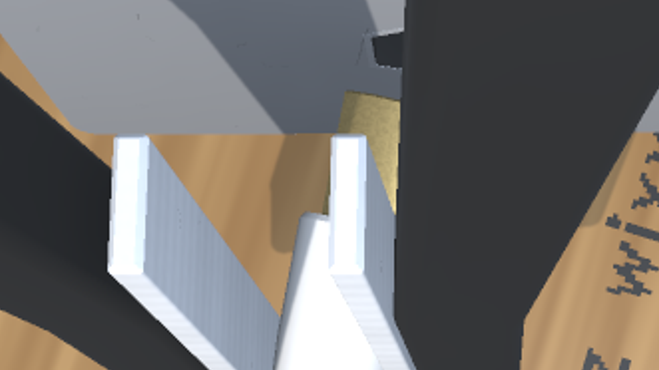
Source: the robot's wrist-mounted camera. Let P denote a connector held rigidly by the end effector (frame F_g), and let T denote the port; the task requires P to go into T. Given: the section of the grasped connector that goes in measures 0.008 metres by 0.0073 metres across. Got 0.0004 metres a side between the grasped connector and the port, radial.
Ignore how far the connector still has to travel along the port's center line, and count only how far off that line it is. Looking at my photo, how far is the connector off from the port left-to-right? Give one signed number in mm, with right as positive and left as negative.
-3 mm

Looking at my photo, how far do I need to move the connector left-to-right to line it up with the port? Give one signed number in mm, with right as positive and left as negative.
+3 mm

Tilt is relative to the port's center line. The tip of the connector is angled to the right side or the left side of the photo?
It is angled to the right side.

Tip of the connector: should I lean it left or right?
Left.

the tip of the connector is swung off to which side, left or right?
right

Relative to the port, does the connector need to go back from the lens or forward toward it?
Forward toward the lens, 1 mm.

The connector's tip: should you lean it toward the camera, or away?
away

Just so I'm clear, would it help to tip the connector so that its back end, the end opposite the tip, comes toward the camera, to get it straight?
Yes
